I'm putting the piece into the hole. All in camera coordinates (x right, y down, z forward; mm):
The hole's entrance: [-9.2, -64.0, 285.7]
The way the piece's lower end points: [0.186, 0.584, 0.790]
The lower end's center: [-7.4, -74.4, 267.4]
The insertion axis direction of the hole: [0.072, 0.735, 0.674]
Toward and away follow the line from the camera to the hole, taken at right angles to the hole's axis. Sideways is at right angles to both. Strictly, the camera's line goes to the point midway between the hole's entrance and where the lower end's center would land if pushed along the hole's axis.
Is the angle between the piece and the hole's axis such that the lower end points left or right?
Right
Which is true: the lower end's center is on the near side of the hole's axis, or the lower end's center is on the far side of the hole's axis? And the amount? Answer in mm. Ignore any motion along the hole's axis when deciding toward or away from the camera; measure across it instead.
6.6 mm to the near side
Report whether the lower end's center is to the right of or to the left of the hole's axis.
Right
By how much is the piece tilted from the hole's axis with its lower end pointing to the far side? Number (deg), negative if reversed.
+10
